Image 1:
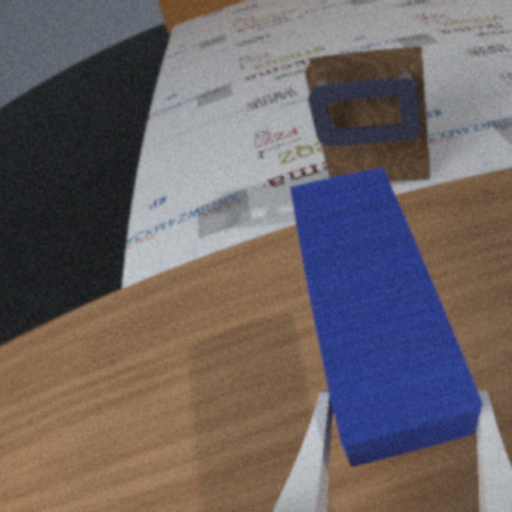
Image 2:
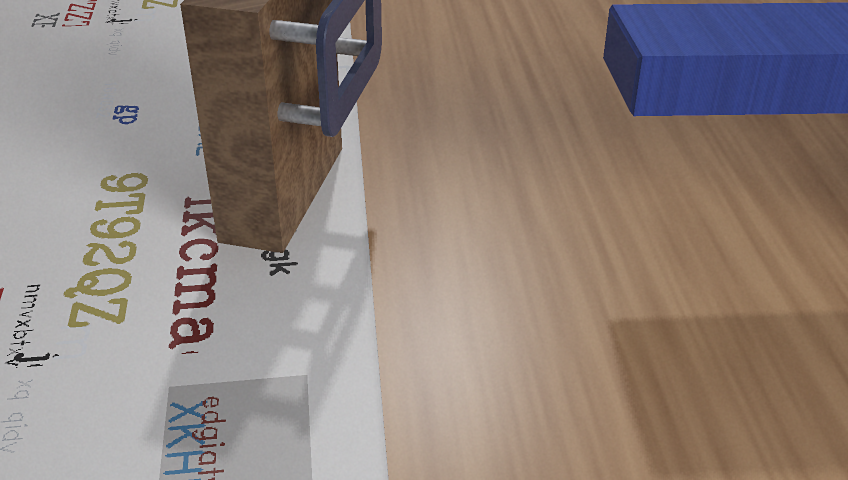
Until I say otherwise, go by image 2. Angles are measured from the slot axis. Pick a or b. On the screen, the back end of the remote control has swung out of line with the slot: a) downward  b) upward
b
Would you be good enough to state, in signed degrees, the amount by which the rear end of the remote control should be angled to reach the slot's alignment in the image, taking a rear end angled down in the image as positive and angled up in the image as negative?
+7°
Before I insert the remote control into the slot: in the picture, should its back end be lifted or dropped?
Dropped
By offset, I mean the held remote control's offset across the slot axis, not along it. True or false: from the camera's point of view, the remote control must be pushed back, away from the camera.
True
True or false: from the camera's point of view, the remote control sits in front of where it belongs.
True
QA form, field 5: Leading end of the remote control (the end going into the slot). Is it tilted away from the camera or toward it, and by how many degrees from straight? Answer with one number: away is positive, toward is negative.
-15°
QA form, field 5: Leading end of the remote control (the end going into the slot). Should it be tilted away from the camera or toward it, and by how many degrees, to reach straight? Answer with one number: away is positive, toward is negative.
15°
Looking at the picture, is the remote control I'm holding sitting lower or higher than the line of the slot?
higher
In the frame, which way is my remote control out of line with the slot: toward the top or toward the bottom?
top
